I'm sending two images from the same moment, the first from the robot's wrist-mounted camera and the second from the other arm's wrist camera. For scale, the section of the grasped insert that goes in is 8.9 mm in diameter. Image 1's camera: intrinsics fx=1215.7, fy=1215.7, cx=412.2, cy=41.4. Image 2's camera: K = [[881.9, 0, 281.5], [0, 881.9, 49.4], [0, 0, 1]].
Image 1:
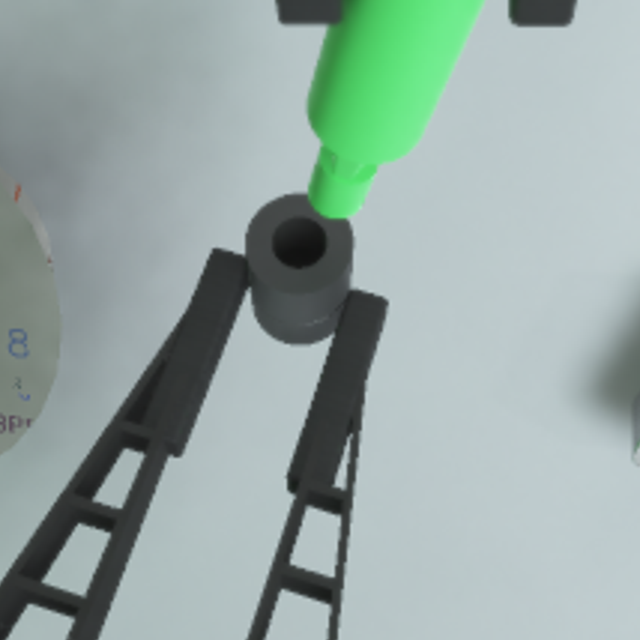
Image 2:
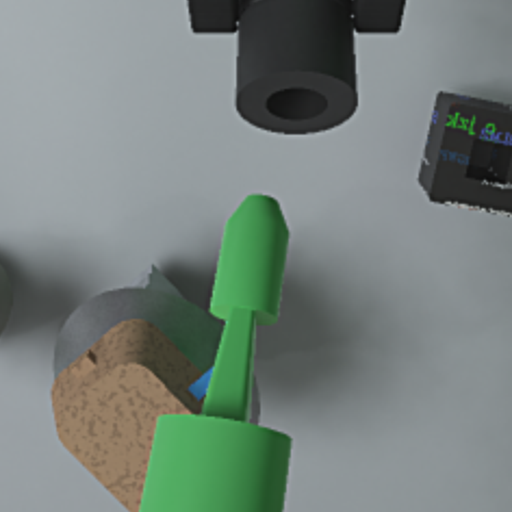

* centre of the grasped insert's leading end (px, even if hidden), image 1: (332, 203)
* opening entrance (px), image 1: (299, 242)
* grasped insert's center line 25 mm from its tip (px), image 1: (360, 126)
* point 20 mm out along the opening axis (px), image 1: (297, 189)
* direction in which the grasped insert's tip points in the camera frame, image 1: [-0.21, 0.54, 0.82]
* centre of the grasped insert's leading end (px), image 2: (262, 201)
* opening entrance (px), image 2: (296, 104)
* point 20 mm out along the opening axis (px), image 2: (298, 233)
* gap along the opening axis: 14.5 mm
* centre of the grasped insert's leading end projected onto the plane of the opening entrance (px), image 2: (263, 110)
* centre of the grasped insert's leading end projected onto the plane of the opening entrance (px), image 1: (331, 241)
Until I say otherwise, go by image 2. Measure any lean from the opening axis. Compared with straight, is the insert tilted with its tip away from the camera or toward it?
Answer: It's tilted with its tip toward the camera.
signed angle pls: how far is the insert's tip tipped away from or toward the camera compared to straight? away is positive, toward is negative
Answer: -3°
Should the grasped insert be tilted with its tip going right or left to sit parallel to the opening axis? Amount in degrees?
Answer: 8 degrees left
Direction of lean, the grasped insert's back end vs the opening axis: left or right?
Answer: left
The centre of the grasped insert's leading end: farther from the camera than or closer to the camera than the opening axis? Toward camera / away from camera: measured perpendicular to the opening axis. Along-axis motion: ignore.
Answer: farther
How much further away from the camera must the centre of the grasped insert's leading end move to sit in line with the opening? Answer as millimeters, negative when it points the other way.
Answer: -1.7
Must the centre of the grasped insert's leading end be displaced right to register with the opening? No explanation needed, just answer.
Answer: yes
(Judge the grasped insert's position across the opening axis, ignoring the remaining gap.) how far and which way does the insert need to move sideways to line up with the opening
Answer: 4.9 mm right
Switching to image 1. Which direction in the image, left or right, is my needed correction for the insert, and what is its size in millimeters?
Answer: Left, 5.2 mm
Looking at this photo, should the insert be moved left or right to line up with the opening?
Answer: It should be moved left.
